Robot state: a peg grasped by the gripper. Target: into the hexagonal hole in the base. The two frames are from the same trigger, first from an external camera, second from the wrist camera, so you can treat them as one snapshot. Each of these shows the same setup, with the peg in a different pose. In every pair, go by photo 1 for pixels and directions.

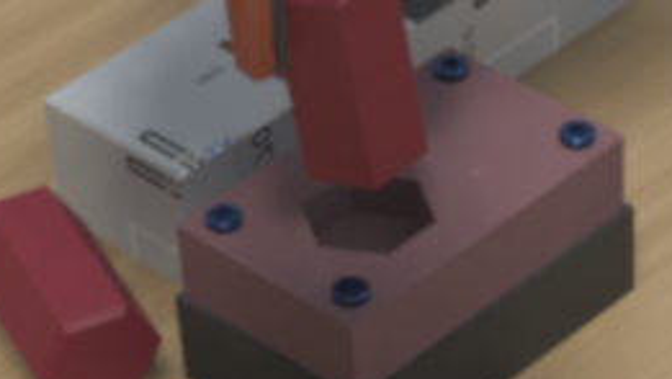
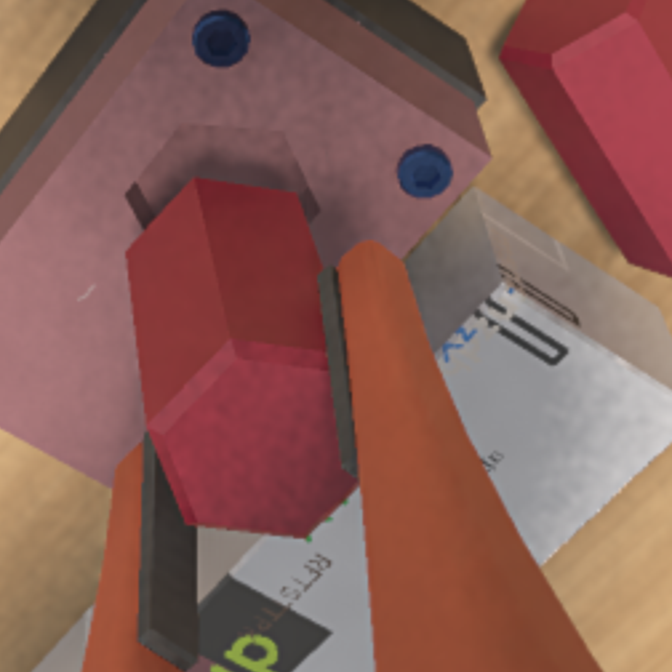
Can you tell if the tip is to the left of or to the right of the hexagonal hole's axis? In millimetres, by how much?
0.0 mm
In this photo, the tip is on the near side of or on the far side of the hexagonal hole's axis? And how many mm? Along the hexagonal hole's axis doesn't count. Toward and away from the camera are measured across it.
0.0 mm
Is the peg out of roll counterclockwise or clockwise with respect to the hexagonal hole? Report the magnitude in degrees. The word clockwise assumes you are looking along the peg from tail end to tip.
6° clockwise
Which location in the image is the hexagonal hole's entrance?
(368, 213)
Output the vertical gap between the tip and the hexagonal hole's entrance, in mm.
12.6

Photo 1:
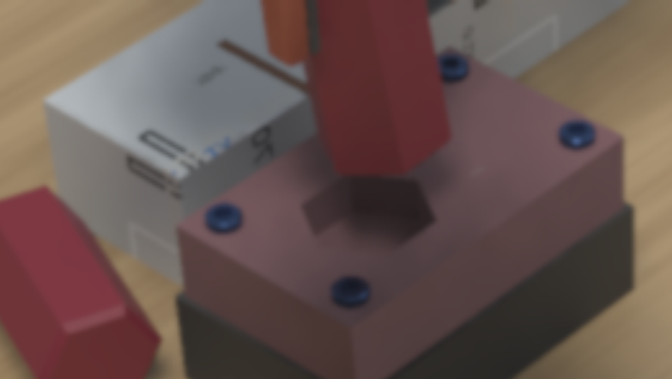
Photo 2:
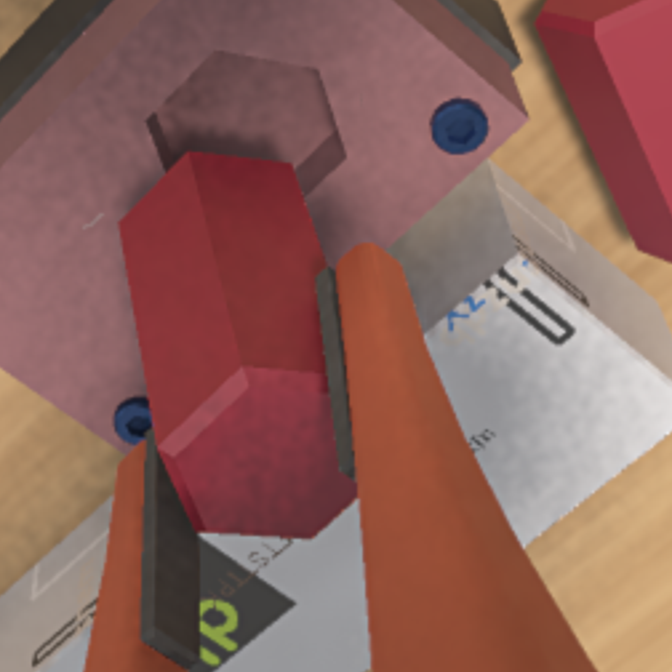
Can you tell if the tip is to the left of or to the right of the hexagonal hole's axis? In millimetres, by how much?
3.7 mm right
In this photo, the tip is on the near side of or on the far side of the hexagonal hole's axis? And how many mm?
5.7 mm to the far side
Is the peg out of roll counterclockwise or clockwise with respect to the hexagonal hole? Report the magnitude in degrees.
0°
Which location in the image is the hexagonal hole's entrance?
(368, 213)
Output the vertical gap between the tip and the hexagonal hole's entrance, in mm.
8.8

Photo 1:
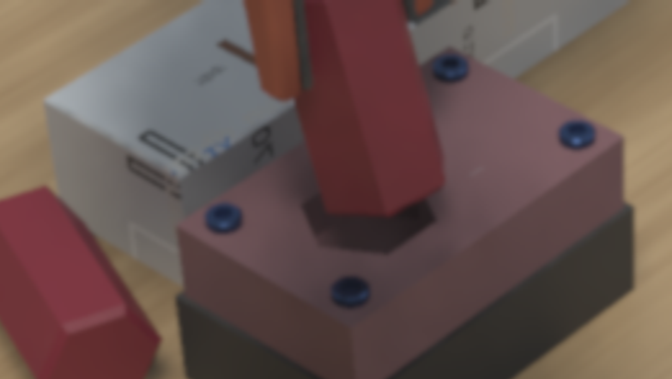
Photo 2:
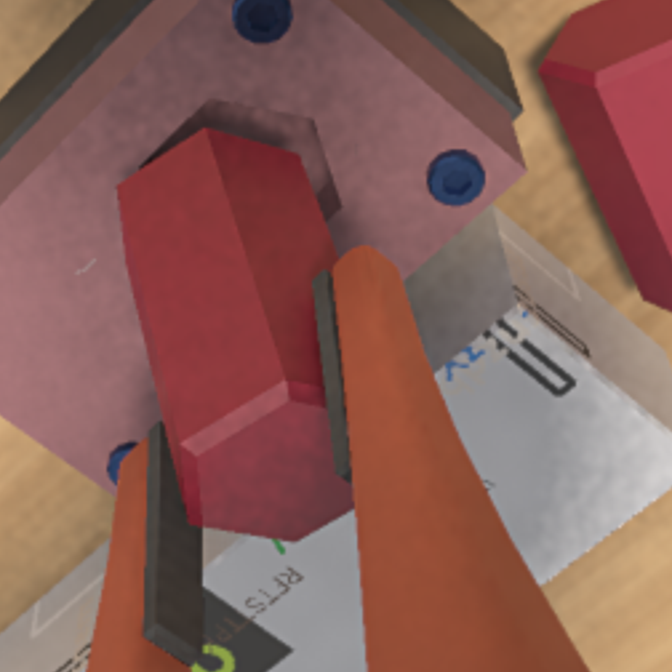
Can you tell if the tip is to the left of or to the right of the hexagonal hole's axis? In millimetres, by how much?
3.3 mm right
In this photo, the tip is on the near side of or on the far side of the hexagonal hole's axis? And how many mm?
1.4 mm to the near side
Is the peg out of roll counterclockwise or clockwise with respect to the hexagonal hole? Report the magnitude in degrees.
14° clockwise
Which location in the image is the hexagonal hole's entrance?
(368, 213)
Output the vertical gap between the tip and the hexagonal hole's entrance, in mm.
5.5

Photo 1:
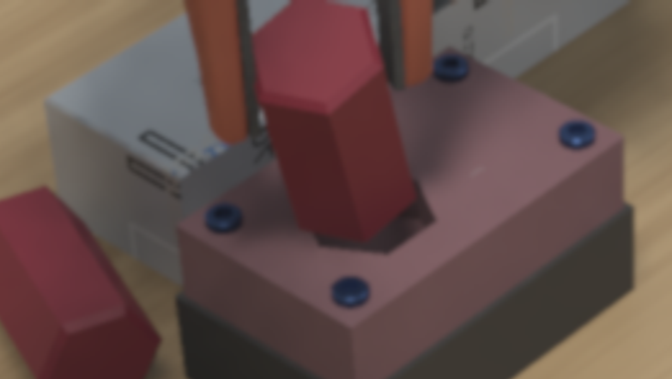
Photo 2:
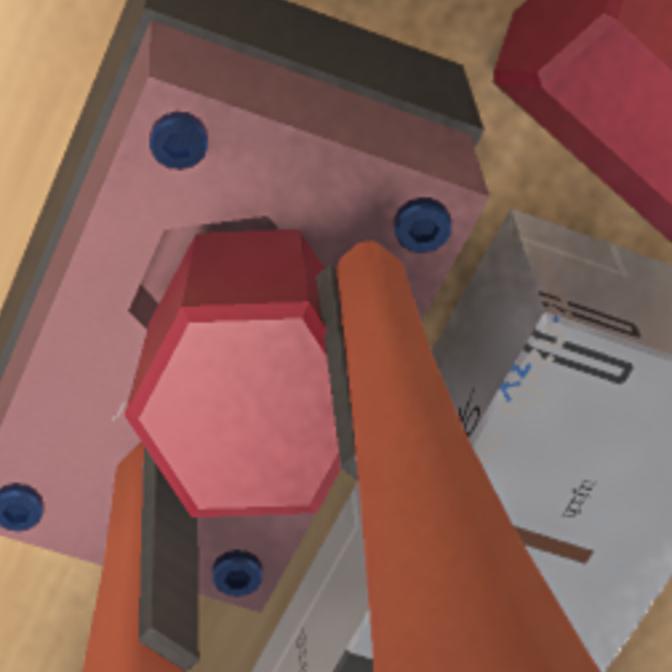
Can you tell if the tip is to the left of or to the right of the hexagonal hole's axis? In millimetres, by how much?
2.4 mm left
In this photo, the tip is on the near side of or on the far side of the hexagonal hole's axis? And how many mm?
0.5 mm to the far side
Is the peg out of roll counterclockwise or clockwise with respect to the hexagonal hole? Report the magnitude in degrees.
5° clockwise
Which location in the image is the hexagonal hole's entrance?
(368, 213)
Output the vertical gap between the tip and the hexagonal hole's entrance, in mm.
4.5
